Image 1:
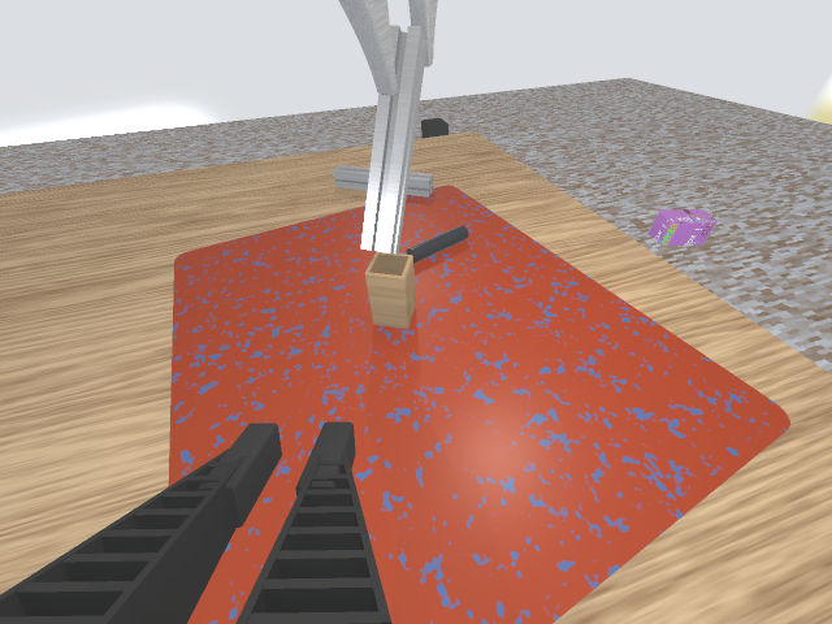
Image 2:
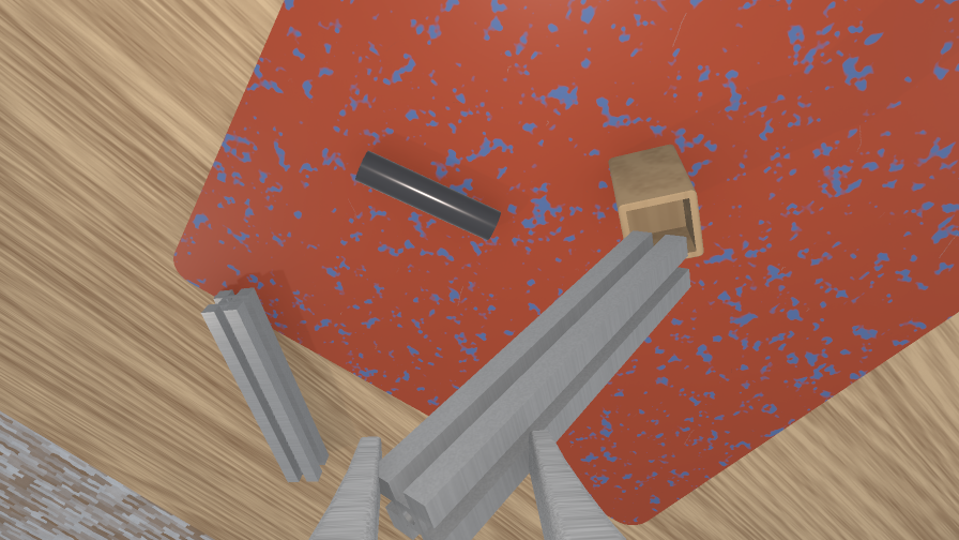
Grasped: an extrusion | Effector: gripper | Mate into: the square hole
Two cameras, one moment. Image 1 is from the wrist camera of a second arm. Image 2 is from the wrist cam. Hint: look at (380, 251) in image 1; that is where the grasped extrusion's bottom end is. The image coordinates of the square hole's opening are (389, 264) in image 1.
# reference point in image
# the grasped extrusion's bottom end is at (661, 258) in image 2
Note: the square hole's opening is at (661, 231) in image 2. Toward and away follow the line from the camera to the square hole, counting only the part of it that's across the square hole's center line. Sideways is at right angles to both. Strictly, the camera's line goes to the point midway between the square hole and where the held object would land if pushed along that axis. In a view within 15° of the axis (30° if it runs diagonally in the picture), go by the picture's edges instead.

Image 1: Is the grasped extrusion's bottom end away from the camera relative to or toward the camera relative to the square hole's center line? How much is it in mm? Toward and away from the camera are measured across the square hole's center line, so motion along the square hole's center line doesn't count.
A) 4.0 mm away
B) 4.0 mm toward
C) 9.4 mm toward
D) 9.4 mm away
A
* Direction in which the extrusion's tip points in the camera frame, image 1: [-0.15, 0.97, 0.19]
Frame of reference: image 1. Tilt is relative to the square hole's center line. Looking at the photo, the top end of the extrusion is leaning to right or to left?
right
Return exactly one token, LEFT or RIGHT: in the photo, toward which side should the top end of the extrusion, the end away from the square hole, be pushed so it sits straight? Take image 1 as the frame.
LEFT
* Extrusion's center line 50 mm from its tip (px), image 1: (390, 172)
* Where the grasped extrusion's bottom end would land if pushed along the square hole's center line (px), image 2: (658, 247)
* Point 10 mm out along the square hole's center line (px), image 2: (665, 244)
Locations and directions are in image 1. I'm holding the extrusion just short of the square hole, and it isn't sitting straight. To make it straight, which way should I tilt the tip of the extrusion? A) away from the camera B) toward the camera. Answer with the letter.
A
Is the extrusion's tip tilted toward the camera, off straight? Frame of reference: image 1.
Yes.
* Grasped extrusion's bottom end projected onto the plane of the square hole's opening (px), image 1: (381, 261)
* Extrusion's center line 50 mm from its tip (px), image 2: (586, 335)
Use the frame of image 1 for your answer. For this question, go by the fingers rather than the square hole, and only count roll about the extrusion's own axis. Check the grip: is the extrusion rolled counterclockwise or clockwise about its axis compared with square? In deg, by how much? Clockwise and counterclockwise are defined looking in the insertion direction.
Counterclockwise, 22°
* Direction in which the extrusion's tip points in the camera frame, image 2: [0.65, -0.49, 0.58]
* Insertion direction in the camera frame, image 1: [0.03, 0.72, 0.69]
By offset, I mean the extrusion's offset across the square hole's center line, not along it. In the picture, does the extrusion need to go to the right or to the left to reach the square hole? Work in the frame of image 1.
It needs to go to the right.
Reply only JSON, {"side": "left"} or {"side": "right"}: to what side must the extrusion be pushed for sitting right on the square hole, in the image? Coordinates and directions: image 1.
{"side": "right"}
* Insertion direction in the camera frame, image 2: [0.12, -0.52, 0.84]
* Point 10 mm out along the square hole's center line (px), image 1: (388, 251)
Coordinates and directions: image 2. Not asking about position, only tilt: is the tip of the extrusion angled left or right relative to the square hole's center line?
Right
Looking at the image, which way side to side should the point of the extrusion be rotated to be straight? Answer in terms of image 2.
Left
